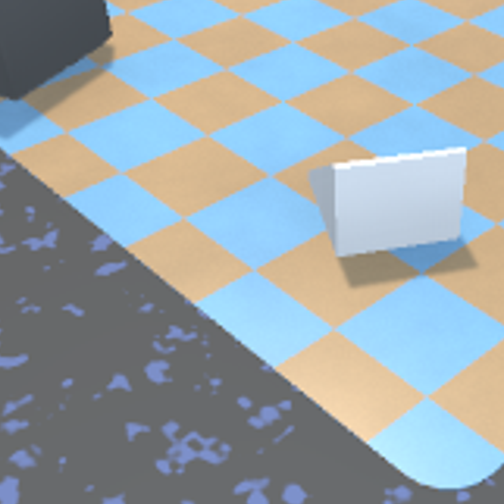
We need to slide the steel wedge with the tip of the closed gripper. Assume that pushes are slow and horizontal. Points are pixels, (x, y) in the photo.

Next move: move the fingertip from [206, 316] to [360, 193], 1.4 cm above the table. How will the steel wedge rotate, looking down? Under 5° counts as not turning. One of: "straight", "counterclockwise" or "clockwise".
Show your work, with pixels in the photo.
In the photo, it goes mostly right.
The center of mass is at [386, 189]. Projected to the push's height, it's at [386, 174].
The push's line passes through the center of mass.
Pushing right, through the center of mass, slides it with almost no turn.
Answer: straight
